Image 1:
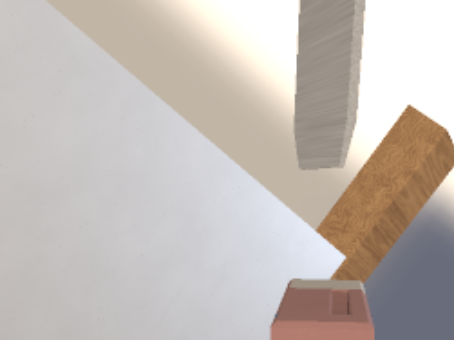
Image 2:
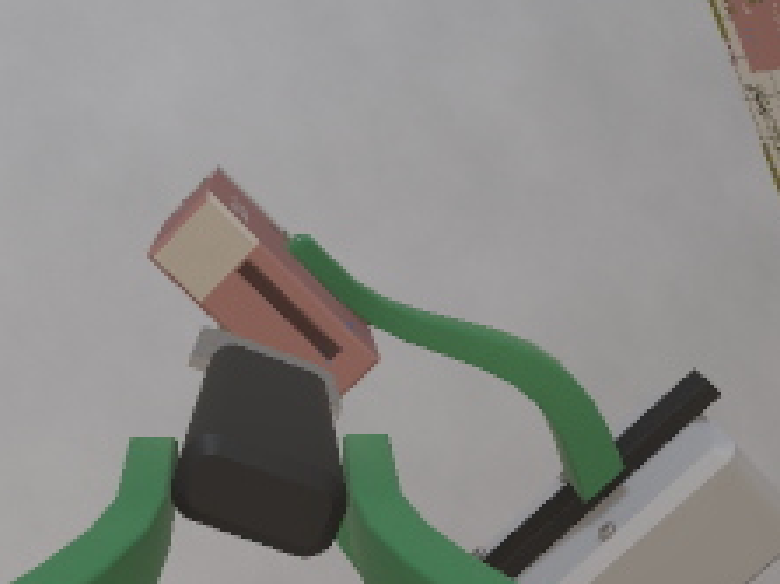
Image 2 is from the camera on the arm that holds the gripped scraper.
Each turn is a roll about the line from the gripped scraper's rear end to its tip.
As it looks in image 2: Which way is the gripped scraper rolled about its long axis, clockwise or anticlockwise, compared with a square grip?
clockwise
